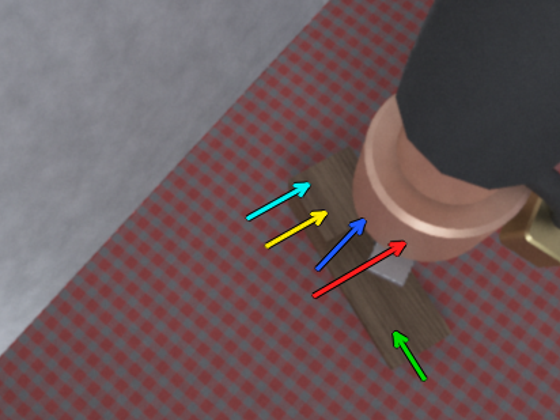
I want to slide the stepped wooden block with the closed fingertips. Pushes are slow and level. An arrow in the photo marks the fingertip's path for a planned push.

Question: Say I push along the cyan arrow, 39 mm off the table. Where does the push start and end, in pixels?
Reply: From [248, 218] to [307, 185]

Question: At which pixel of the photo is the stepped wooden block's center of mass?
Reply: [351, 234]

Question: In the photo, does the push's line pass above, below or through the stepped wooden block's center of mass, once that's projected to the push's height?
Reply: Above it

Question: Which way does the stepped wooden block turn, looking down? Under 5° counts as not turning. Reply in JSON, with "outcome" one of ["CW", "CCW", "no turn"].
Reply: {"outcome": "CW"}
